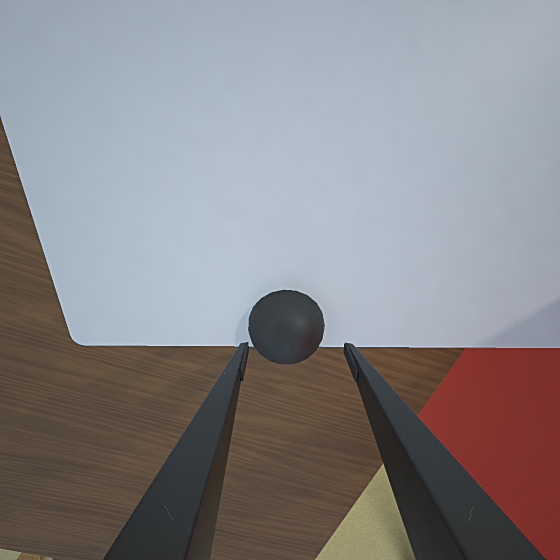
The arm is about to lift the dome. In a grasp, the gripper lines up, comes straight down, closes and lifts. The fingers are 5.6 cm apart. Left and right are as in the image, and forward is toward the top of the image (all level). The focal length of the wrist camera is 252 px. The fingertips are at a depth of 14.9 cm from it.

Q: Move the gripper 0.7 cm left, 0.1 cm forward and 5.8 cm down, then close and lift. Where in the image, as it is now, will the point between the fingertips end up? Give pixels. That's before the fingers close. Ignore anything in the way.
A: [282, 303]

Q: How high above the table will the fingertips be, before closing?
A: 1.6 cm

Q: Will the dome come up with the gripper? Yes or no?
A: No

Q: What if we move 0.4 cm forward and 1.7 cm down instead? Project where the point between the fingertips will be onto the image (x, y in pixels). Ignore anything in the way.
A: [294, 327]

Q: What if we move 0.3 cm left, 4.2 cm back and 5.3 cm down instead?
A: [287, 351]

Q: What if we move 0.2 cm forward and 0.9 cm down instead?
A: [295, 336]

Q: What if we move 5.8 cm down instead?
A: [292, 304]

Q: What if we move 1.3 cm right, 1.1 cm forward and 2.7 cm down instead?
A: [313, 308]

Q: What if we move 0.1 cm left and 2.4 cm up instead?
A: [297, 374]

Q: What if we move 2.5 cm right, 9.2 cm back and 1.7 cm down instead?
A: [324, 434]
